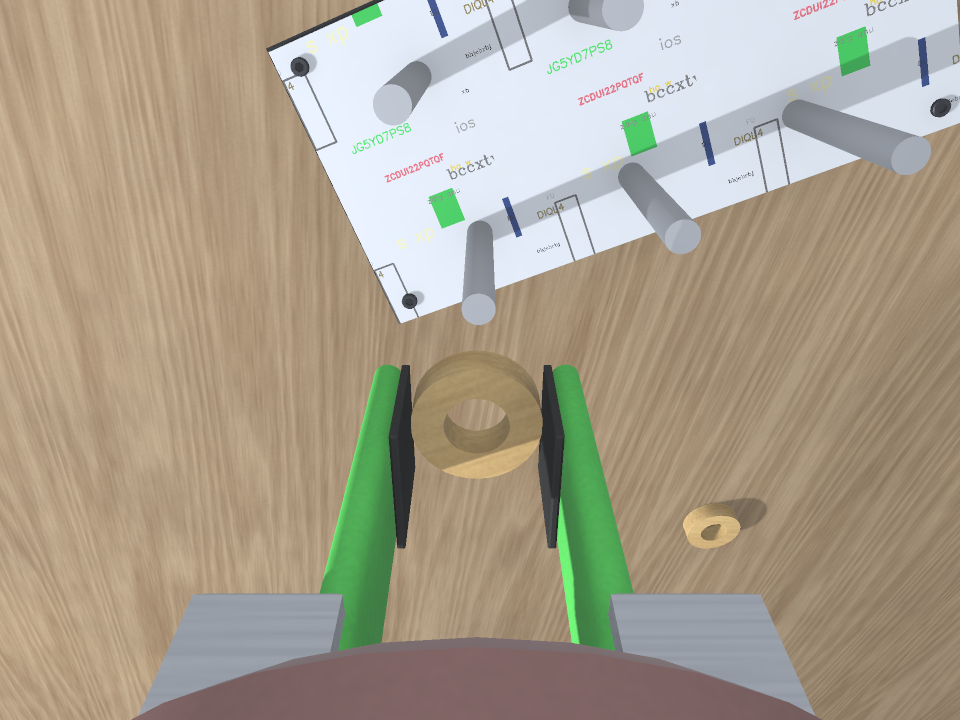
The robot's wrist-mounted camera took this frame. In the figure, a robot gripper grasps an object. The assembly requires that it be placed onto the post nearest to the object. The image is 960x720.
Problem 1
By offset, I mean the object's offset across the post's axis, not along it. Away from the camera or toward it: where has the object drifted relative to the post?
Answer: Away from it
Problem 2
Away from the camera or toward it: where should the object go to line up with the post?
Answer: Toward it
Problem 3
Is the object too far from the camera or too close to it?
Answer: Too far from the camera, by 7.9 mm.
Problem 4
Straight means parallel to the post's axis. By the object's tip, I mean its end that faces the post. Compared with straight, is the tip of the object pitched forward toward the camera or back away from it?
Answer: The tip is pitched forward toward the camera.
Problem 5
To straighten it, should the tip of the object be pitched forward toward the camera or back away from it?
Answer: The tip should be pitched back away from the camera.
